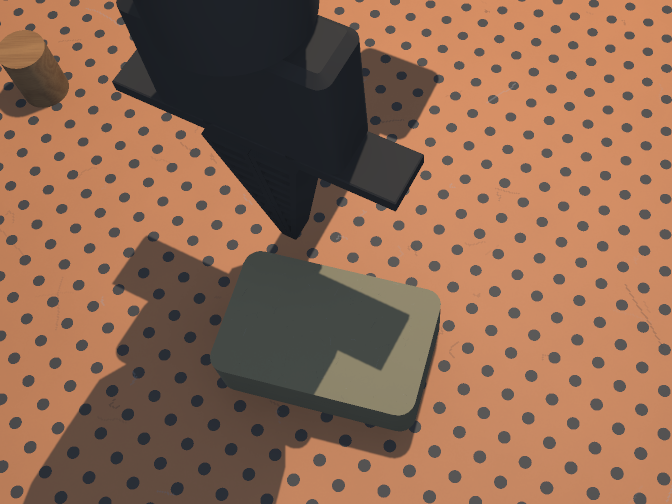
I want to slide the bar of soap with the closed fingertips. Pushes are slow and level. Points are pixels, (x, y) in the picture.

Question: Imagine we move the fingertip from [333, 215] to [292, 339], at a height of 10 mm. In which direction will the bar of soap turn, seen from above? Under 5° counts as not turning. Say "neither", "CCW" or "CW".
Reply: CCW
